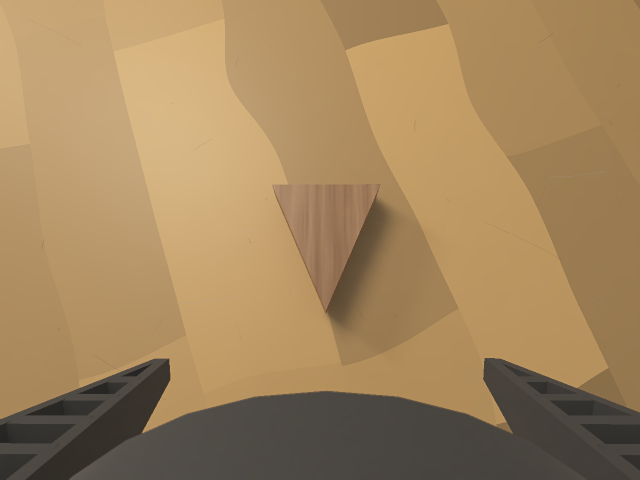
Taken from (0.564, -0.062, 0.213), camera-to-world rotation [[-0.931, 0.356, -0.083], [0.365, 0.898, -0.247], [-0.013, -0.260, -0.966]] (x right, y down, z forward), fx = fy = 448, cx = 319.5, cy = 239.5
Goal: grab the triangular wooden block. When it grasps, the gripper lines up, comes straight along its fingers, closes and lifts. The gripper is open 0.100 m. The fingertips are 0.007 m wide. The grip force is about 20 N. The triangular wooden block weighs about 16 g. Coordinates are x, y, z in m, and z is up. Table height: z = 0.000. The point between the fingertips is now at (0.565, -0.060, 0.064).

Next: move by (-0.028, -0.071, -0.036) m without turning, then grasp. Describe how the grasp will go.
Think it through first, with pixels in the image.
Open fingertips: (213, 188) and (440, 186)
Their height above the table: 0.027 m
Way in: clear.
Between the pads: nothing. They close 0.009 m short of it.
Answer: The fingers miss it, and close on air.

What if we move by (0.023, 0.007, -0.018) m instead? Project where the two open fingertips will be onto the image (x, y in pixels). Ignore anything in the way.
(129, 411) and (414, 411)

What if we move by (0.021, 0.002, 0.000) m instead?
(107, 401) and (425, 401)

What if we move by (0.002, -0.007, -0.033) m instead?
(187, 352) and (441, 351)
